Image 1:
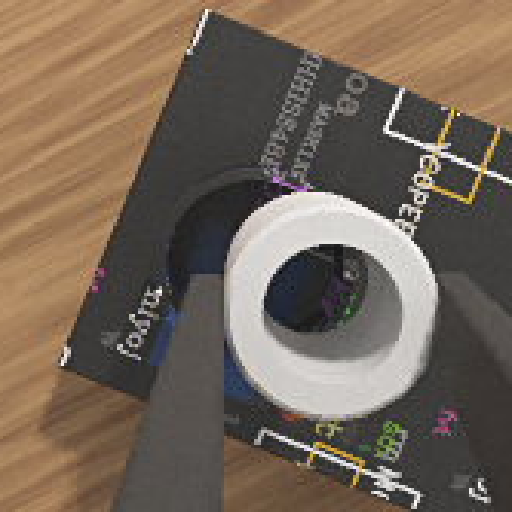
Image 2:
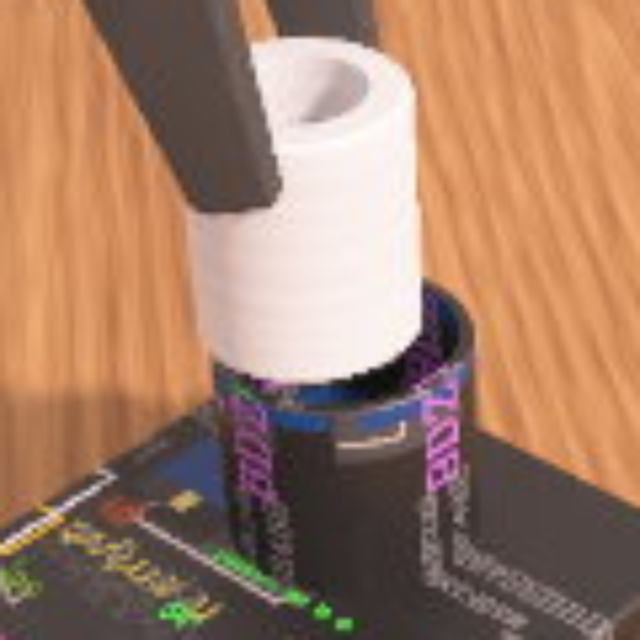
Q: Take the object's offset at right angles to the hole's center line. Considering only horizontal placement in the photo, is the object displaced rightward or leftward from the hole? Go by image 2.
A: It's displaced leftward.

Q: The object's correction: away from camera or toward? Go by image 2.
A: Away from the camera.

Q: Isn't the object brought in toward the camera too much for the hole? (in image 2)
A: Yes
